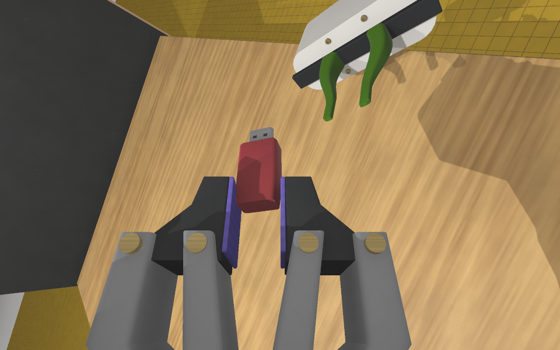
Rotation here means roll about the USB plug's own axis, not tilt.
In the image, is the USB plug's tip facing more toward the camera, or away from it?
Away
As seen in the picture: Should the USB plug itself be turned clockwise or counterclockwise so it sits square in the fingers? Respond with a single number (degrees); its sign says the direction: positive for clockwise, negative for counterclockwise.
16
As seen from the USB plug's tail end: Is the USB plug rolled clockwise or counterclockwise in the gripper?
Counterclockwise
